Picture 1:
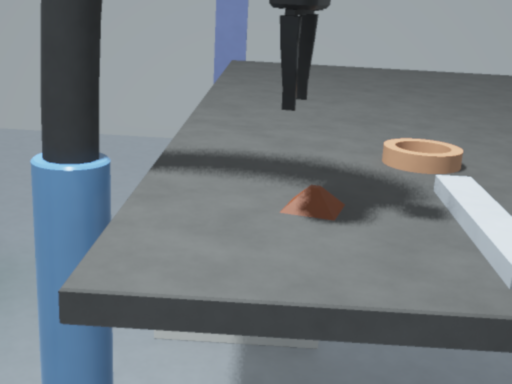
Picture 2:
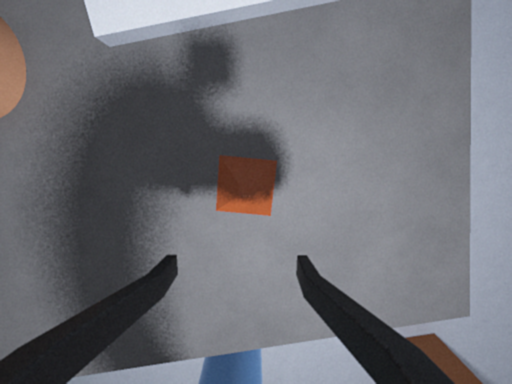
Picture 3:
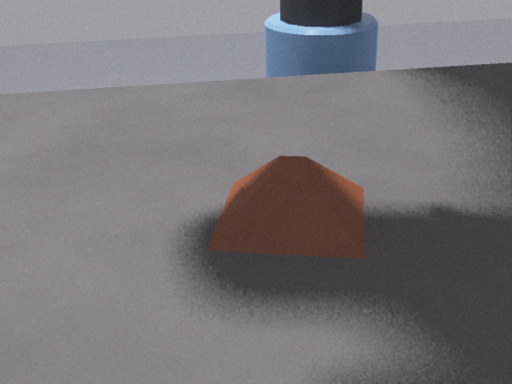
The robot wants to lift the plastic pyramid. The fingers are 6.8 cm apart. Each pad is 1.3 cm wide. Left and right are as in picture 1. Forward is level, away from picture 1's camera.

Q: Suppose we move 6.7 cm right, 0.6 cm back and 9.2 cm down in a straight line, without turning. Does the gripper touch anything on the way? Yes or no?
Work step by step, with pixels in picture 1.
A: Path of the gripper's tip: [294, 104] to [352, 195]
Height above the table: 10.8 cm to 1.7 cm
Nothing is in the way.
Answer: No
